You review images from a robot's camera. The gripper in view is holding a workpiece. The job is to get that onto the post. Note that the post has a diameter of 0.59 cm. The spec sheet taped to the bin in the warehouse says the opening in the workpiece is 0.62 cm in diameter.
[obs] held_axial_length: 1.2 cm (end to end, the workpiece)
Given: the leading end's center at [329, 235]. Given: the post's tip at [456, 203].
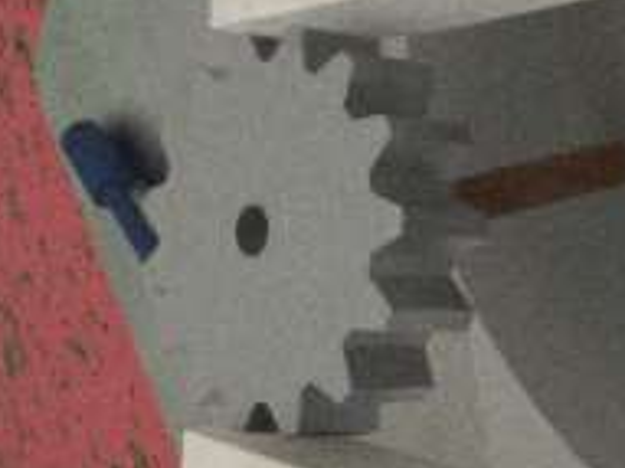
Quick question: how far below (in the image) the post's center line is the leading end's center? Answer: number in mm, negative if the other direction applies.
0.0

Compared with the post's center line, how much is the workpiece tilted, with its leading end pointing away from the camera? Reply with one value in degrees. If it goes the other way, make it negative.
13

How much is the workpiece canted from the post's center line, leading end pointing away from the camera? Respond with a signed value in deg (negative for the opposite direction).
13

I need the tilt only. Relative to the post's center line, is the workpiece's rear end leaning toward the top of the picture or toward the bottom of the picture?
up

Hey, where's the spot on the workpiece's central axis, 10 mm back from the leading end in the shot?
[262, 231]

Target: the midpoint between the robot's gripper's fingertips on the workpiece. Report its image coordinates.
[260, 231]

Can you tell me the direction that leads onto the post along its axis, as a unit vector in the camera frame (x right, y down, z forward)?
[0.93, -0.21, 0.30]
